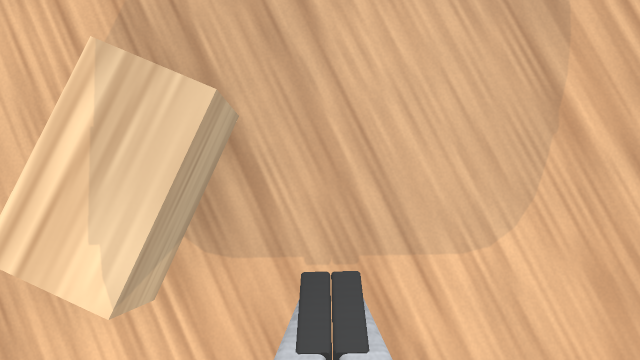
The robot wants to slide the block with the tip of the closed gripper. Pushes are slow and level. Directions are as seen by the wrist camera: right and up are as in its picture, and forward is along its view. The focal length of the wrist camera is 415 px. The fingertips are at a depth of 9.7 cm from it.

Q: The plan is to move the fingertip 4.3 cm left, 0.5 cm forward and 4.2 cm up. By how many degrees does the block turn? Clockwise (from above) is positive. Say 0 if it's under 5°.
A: -32

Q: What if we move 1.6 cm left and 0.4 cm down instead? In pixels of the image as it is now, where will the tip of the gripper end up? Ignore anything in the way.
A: (262, 298)
